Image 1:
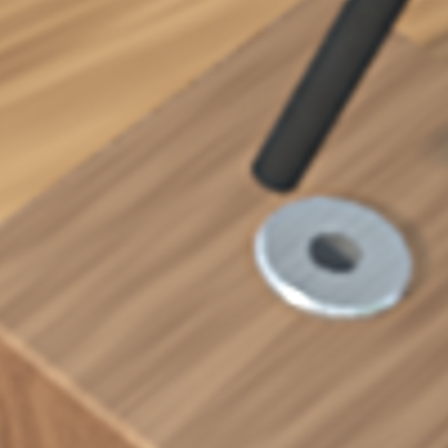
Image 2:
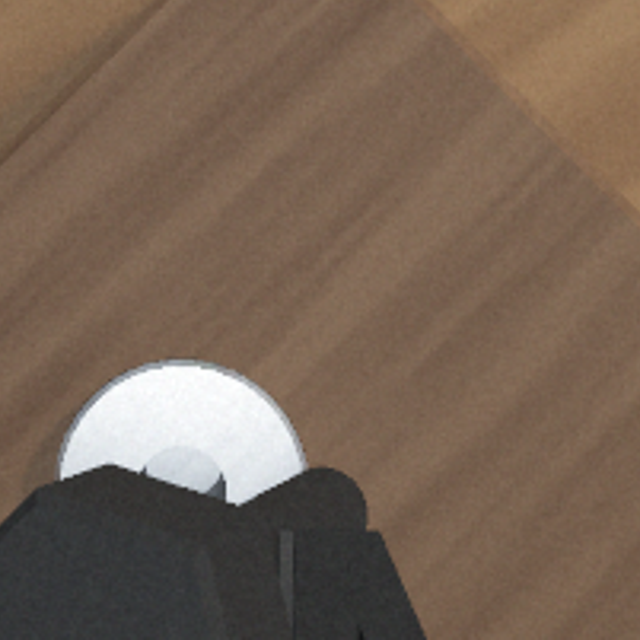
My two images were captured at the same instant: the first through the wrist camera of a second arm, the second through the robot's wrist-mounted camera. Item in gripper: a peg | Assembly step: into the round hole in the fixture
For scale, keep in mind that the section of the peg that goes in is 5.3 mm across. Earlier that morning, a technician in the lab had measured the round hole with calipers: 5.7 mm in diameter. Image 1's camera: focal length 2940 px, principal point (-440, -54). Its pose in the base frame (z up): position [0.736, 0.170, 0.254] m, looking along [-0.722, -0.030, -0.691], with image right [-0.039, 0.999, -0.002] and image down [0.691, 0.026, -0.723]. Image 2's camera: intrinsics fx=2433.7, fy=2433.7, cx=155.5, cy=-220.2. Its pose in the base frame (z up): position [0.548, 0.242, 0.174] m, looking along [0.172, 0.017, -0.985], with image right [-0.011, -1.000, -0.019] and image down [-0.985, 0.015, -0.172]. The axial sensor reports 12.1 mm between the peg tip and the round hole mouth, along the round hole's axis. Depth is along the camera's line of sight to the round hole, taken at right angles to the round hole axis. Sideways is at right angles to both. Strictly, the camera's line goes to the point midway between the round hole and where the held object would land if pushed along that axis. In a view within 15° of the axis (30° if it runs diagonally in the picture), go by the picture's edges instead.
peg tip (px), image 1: (275, 174)
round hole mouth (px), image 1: (334, 252)
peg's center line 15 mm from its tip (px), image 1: (331, 78)
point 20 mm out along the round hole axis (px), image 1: (370, 124)
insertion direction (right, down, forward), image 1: [0.00, 0.72, 0.69]
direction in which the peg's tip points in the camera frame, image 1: [-0.20, 0.69, 0.70]
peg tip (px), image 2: (322, 513)
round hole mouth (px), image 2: (181, 492)
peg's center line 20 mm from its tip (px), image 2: (258, 555)
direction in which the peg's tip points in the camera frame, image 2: [0.23, 0.18, 0.96]
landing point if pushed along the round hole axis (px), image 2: (313, 489)
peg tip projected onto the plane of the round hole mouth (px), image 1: (256, 250)
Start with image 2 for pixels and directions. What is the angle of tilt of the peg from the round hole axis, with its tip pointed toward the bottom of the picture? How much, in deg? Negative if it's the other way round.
+1
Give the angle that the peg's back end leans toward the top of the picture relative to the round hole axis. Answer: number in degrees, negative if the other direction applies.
+1
